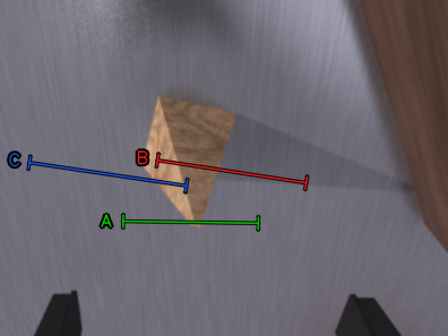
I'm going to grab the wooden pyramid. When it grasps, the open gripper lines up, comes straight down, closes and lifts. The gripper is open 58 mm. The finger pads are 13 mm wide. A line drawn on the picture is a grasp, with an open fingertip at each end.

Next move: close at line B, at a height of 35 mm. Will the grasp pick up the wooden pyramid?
Yes
